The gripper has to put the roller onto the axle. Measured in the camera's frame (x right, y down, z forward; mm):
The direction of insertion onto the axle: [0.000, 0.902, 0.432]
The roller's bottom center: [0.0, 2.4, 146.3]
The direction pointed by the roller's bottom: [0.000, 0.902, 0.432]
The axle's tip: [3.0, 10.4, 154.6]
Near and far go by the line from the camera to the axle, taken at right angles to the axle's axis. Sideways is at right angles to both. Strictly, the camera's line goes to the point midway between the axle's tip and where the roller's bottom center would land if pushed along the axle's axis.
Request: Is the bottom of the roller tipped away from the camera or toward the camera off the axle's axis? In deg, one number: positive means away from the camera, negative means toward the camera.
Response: 0

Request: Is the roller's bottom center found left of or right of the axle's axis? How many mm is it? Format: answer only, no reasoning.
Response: 3.0 mm left

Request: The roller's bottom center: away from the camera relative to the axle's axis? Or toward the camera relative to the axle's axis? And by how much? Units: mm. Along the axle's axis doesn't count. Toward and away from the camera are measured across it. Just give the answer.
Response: 4.0 mm toward
